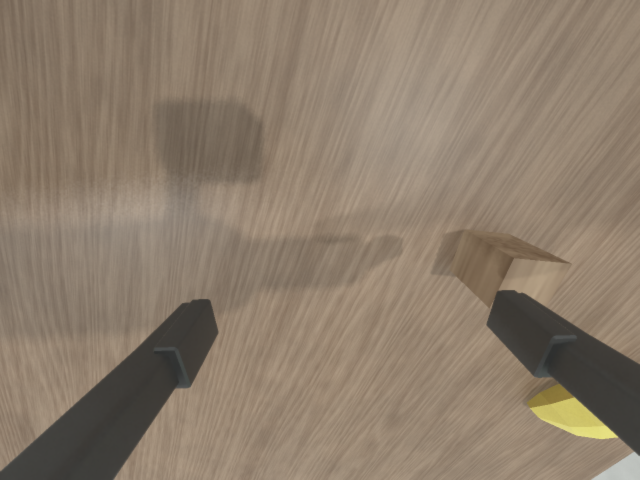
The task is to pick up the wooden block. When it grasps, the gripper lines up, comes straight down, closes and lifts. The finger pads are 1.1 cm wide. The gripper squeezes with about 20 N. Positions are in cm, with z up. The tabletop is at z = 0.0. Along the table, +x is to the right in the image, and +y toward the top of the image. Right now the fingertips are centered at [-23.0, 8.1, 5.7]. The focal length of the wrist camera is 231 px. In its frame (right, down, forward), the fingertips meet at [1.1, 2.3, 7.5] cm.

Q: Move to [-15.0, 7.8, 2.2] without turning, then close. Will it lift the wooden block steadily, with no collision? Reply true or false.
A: true

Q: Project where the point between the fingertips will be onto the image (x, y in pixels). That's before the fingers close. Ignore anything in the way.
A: [512, 266]

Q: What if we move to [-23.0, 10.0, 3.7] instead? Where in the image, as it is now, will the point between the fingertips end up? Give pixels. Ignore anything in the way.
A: [348, 236]

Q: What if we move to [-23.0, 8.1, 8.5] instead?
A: [371, 400]

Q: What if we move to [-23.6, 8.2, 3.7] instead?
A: [331, 276]
